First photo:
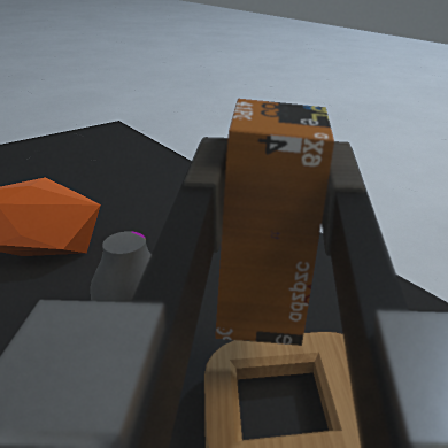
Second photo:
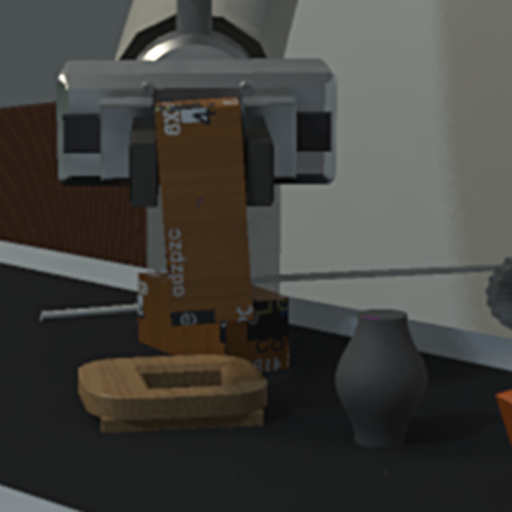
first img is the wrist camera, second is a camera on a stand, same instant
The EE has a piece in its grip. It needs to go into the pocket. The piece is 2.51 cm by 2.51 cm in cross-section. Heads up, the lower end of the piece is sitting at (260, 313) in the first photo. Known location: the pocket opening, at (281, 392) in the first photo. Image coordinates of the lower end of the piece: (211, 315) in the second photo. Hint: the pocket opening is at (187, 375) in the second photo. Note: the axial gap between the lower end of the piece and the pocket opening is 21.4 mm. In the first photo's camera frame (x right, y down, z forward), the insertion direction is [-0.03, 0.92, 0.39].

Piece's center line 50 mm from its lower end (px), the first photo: (276, 168)
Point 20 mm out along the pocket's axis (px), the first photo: (284, 342)
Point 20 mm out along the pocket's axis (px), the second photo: (187, 313)
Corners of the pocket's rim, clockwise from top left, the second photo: (140, 367), (221, 363), (236, 383), (152, 387)
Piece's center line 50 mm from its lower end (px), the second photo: (200, 152)
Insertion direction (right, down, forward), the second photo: [0.01, 0.95, 0.30]
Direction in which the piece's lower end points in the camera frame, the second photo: [0.08, 0.96, 0.28]
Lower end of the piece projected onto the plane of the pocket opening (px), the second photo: (211, 383)
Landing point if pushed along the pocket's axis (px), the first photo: (259, 365)
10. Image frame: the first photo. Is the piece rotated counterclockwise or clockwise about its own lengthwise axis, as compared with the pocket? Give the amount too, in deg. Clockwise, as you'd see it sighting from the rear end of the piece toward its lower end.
Clockwise, 8.8°
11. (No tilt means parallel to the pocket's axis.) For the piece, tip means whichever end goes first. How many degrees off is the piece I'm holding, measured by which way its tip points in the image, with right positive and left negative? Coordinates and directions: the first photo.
-3.9°
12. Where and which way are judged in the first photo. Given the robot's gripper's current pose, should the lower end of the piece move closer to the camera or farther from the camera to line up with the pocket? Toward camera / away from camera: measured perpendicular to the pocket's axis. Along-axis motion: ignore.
Closer
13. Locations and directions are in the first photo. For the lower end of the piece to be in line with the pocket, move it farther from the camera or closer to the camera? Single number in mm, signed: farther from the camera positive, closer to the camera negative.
-11
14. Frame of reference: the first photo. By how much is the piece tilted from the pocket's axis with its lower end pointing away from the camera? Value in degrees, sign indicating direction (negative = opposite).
+1.3
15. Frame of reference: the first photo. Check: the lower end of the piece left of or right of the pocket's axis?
Left
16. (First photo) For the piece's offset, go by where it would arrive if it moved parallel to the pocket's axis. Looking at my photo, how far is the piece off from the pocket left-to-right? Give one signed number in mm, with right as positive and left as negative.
-7 mm
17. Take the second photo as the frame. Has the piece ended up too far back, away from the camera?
No
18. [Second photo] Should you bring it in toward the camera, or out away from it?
Out away from it
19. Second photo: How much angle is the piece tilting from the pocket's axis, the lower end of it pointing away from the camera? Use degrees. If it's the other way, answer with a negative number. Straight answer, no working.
-1.3
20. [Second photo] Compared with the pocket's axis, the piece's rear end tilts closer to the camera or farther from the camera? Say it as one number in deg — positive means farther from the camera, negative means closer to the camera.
+1.3
